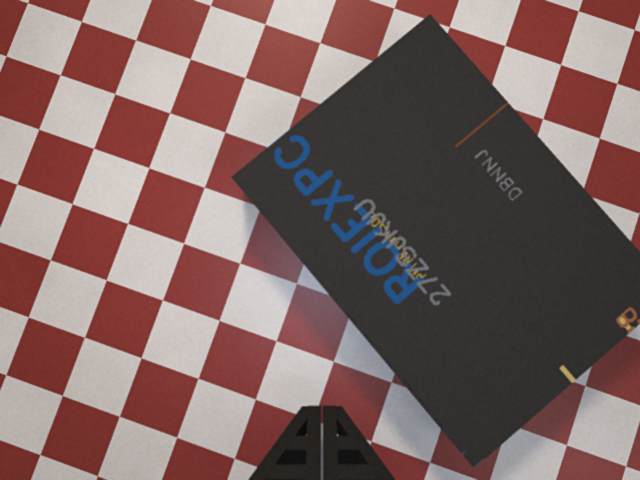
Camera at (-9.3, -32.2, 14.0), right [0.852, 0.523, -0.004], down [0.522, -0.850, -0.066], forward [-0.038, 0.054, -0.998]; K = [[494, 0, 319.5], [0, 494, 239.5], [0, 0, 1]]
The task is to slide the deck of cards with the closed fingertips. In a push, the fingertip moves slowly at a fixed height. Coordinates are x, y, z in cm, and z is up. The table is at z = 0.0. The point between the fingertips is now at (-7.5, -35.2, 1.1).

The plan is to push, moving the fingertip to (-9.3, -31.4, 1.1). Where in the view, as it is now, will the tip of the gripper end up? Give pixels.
(339, 248)

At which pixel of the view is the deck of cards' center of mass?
(442, 237)

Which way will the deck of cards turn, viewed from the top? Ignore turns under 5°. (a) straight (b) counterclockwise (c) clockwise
c

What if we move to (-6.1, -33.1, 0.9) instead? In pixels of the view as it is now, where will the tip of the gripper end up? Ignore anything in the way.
(410, 366)

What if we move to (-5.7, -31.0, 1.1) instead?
(467, 307)

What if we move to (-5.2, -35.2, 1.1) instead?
(399, 461)

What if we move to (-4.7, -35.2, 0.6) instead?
(411, 463)
